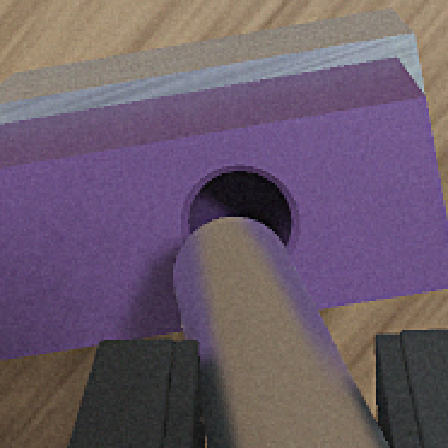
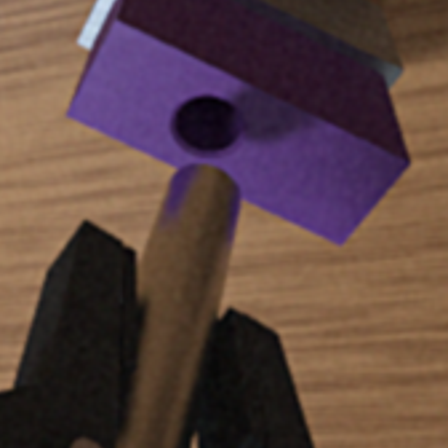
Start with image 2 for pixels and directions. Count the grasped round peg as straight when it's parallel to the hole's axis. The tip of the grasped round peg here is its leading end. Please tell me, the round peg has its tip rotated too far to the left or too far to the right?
Too far to the right.
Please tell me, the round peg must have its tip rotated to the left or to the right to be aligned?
To the left.
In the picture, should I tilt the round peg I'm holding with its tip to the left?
Yes
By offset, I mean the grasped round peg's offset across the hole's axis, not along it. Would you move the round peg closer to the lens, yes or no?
Yes
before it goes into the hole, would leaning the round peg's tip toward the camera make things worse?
no
